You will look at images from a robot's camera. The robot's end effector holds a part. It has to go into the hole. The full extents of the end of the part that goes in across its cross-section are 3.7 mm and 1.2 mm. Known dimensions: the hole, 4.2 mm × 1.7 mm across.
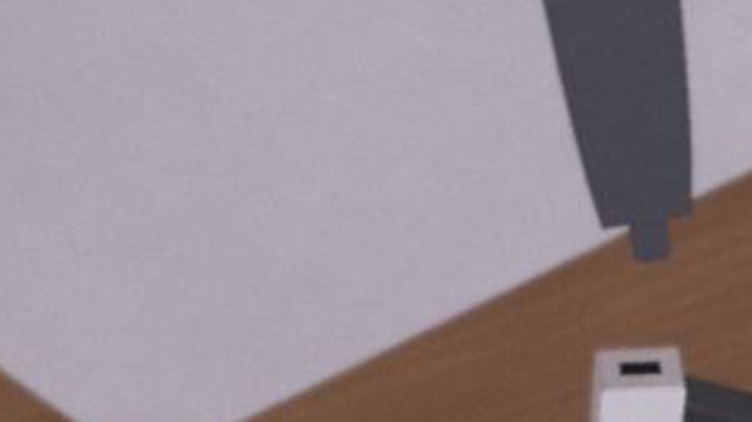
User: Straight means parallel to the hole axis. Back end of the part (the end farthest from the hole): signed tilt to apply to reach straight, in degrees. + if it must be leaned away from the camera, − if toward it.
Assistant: 10°
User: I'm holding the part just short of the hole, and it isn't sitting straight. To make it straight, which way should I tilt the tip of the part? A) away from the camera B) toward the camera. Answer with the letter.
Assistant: B
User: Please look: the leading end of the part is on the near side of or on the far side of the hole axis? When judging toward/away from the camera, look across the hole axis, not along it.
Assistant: near side
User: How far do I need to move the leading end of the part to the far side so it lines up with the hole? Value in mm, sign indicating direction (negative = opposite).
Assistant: 1
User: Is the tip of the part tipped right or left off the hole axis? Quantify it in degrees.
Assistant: right, 9°
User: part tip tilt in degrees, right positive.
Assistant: 9
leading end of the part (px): (653, 259)
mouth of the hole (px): (640, 368)
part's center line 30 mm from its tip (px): (617, 31)
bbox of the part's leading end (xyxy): [640, 254, 665, 264]
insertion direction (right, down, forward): [-0.02, 0.65, 0.76]
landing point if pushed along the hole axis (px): (642, 378)
